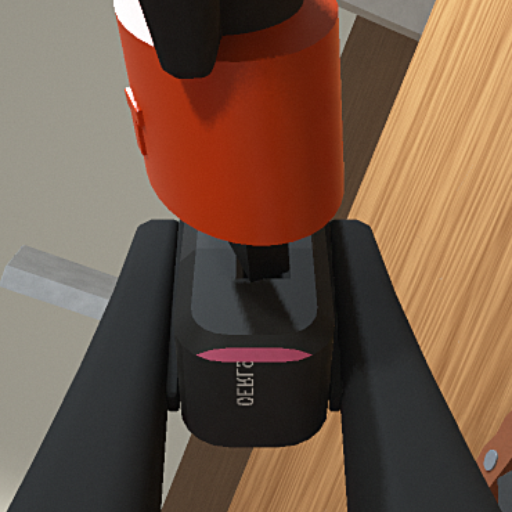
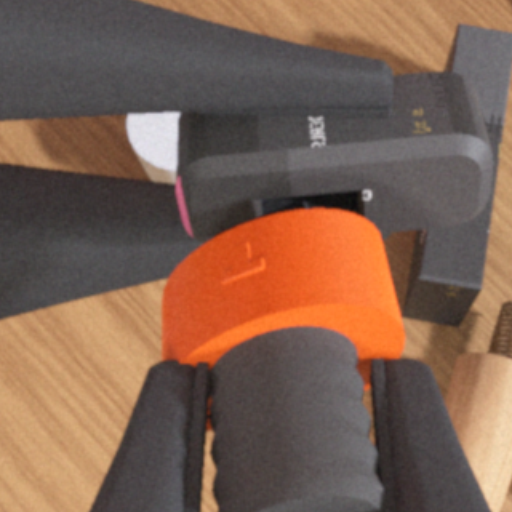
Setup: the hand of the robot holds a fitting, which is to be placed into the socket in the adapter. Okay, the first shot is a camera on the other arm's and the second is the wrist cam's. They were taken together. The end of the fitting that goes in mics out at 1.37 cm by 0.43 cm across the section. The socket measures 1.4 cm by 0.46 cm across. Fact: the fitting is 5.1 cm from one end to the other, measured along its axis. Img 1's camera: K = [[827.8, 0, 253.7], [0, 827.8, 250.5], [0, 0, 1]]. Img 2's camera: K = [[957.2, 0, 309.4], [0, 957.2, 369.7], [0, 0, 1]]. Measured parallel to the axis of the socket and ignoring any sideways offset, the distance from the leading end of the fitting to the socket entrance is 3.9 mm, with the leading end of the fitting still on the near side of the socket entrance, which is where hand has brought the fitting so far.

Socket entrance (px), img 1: (262, 236)
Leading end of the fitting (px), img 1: (250, 244)
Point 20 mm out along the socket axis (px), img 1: (263, 84)
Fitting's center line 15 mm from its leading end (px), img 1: (235, 121)
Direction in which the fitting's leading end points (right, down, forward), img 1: [0.09, 0.80, 0.59]
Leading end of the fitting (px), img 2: (264, 227)
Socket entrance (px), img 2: (310, 210)
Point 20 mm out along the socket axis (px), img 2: (319, 318)
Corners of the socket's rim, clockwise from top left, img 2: (259, 203), (358, 194), (359, 218), (262, 226)
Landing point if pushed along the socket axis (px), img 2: (263, 207)
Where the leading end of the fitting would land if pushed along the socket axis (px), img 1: (250, 271)

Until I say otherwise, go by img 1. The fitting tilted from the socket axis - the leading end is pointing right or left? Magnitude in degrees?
Right, 5 degrees

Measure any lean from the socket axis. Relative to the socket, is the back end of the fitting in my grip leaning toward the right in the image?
No

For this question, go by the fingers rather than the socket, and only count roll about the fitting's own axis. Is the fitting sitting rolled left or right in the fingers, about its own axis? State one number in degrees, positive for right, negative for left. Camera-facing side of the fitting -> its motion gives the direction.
+24

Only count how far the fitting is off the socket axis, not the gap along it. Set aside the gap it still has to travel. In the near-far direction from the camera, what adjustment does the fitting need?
Move it farther from the camera.

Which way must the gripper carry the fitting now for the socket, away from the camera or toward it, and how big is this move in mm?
Away from the camera, 6.5 mm.

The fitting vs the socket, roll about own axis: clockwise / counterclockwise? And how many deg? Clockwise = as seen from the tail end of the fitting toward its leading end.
Counterclockwise, 19 degrees

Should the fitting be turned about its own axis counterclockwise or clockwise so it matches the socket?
Clockwise

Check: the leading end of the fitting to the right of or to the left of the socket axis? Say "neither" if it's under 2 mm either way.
neither

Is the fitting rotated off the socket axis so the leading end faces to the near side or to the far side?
Near side

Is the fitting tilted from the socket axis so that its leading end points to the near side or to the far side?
Near side

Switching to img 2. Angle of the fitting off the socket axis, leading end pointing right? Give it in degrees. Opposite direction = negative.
-3

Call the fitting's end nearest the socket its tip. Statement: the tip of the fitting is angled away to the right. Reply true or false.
false
